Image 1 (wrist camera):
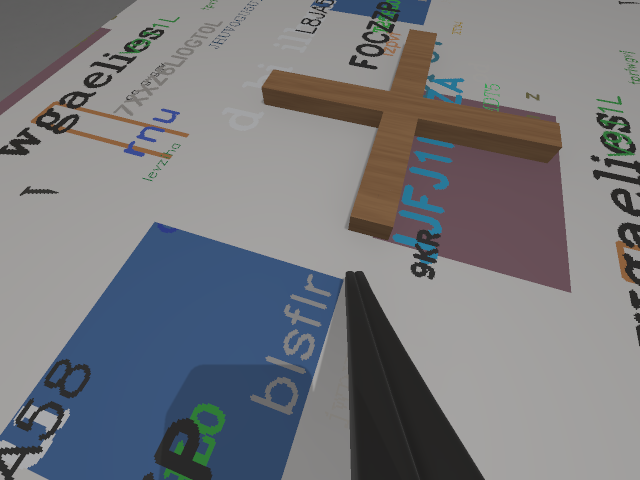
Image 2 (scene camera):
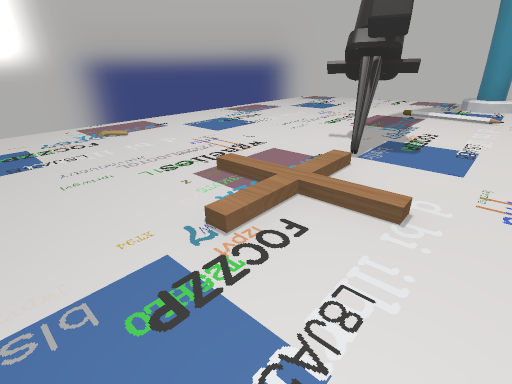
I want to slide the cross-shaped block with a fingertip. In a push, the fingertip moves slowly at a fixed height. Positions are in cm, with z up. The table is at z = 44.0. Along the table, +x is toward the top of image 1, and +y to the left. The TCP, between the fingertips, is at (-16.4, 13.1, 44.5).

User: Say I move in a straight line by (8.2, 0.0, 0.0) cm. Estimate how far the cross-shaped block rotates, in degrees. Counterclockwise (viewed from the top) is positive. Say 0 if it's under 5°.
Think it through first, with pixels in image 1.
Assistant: The push goes from (353, 280) to (345, 137).
In image 1, it goes mostly up.
The center of mass is at (401, 113).
The push's line passes left of the center of mass.
Pushing up, left of the center of mass, turns it clockwise.
Answer: -18

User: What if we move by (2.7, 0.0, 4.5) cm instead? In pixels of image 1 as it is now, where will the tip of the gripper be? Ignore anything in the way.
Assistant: (363, 144)

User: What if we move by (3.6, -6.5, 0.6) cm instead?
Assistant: (497, 198)
